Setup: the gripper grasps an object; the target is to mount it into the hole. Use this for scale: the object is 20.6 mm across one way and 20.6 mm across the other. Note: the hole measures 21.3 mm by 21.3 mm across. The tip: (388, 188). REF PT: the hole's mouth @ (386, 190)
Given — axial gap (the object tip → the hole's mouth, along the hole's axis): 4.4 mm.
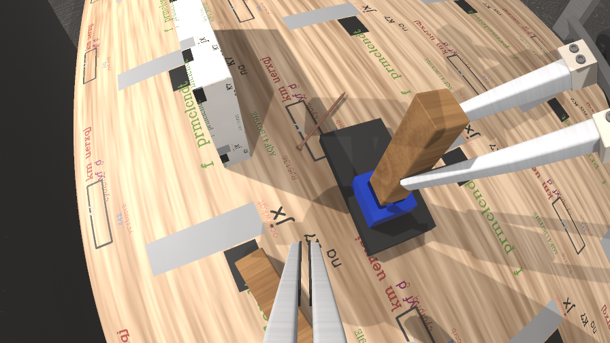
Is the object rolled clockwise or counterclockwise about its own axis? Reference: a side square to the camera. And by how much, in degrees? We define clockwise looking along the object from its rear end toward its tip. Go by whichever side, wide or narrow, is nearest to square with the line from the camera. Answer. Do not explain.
32.6 degrees clockwise
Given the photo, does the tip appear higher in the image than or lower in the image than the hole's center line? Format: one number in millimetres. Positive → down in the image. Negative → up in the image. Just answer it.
0.0
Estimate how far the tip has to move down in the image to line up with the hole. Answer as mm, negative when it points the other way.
0.0
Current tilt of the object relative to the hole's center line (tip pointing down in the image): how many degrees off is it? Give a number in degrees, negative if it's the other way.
+2.2
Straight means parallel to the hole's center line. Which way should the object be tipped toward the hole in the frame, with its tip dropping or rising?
rising
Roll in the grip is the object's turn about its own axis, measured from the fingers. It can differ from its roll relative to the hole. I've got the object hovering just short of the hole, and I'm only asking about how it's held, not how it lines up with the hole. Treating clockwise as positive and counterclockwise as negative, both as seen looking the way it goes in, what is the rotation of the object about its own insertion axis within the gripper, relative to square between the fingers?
-23.4°
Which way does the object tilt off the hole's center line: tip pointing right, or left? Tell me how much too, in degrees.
2.2 degrees left
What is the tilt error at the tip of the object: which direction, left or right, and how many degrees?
Left, 2.2°
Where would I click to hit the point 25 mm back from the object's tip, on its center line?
(400, 170)
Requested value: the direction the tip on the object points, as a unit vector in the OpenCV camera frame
[-0.07, 0.47, 0.88]
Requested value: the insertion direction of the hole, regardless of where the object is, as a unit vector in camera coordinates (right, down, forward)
[-0.03, 0.44, 0.90]
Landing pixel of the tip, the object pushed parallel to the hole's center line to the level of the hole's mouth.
(386, 190)
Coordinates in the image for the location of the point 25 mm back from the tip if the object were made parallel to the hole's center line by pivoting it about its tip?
(399, 172)
